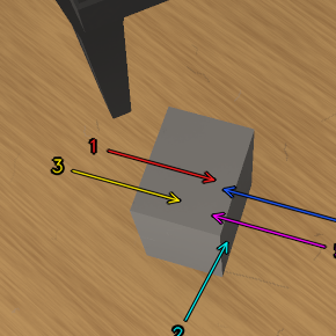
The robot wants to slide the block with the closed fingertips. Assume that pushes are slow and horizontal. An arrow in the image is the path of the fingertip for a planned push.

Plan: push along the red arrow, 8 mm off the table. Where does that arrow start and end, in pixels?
From (108, 150) to (213, 179)

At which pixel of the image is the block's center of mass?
(197, 196)

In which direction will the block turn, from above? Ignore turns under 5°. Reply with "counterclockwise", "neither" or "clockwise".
clockwise
